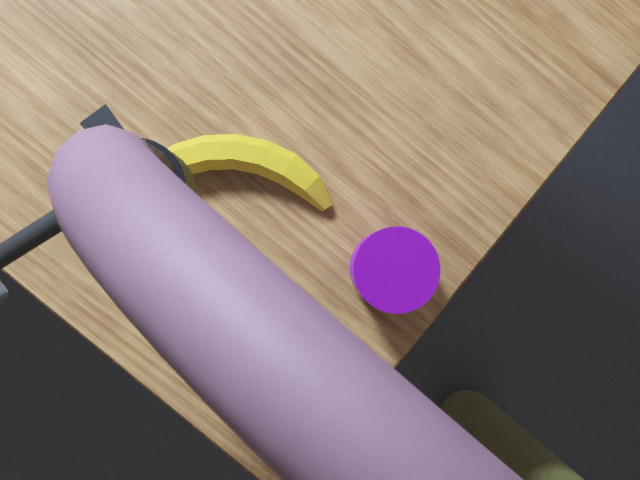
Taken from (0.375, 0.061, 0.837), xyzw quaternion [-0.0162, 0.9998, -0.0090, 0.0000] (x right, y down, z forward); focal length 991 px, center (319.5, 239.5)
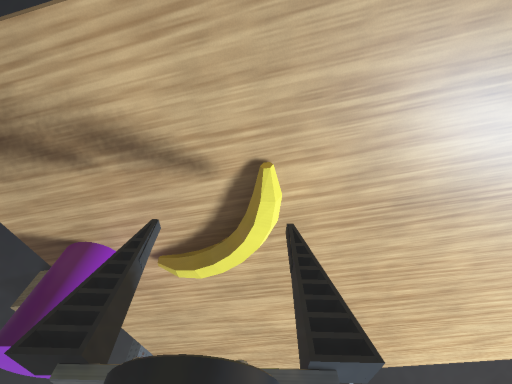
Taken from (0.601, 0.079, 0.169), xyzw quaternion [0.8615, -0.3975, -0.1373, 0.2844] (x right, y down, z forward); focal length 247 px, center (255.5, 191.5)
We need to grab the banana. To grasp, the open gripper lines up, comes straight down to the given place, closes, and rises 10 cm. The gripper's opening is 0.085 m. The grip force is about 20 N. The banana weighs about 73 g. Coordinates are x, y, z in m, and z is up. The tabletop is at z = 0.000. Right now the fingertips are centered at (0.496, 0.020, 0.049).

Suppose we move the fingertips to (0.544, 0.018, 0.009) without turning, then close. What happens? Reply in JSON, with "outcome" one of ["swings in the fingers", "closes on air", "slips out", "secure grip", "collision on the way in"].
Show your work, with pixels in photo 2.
Open fingertips: (212, 149) and (330, 153)
Their height above the table: 0.009 m
Way in: clear.
Between the pads: nothing. They close 0.011 m to the side of it.
Answer: {"outcome": "closes on air"}

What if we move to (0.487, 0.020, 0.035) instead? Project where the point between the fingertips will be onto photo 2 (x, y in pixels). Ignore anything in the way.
(218, 218)

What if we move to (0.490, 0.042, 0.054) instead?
(189, 220)

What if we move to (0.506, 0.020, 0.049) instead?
(232, 217)

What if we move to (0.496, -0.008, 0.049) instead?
(254, 243)
